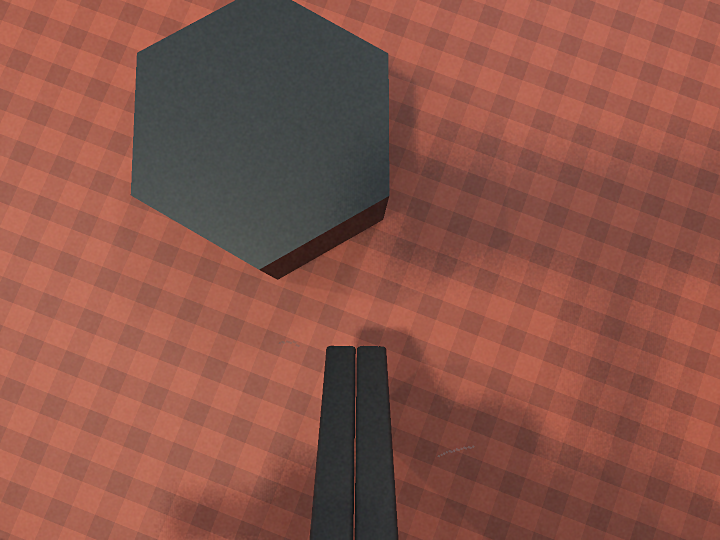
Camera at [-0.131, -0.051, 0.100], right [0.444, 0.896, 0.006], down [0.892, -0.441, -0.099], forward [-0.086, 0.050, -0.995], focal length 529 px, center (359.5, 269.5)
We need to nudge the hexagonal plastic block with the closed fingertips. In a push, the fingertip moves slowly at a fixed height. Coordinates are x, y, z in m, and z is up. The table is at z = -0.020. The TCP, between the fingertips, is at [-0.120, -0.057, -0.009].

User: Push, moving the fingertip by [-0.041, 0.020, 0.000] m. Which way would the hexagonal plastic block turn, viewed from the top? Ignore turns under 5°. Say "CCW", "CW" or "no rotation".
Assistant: CCW

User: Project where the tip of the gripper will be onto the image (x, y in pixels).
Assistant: [352, 161]

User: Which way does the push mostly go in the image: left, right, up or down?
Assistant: up

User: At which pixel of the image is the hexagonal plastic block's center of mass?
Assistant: [271, 144]

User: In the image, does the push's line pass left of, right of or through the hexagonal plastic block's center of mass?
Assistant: Right of it

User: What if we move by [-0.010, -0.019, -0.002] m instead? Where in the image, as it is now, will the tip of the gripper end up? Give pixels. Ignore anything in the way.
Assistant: [250, 378]
